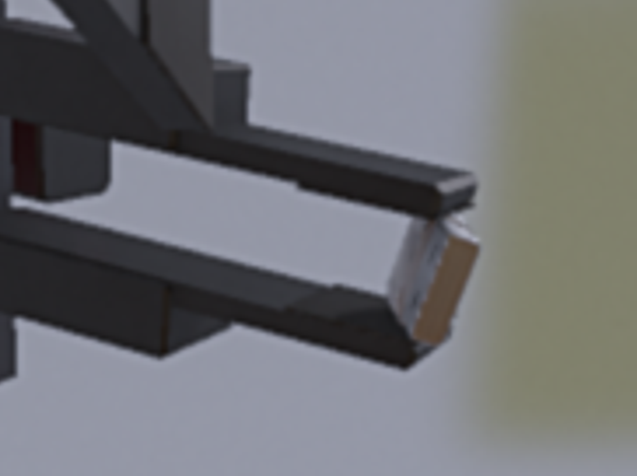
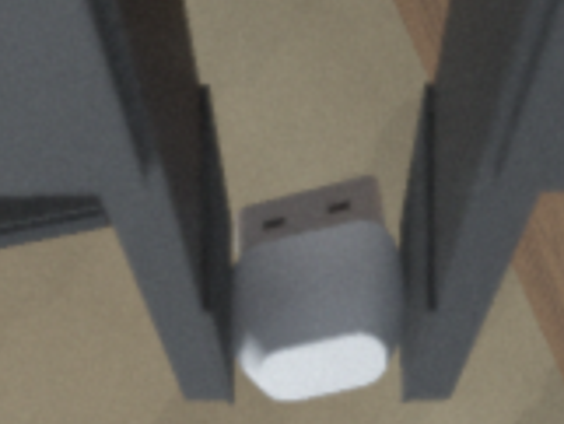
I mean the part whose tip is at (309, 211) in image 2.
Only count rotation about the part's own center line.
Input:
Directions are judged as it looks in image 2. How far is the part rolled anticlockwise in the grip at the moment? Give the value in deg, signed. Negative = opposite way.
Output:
13
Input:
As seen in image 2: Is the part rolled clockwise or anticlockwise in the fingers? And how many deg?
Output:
anticlockwise, 13 deg
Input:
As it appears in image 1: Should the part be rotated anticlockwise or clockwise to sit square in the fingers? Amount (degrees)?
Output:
anticlockwise, 13 deg
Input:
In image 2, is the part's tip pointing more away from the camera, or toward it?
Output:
away
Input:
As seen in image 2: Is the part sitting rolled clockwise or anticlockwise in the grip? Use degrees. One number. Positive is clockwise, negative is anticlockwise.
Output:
-13
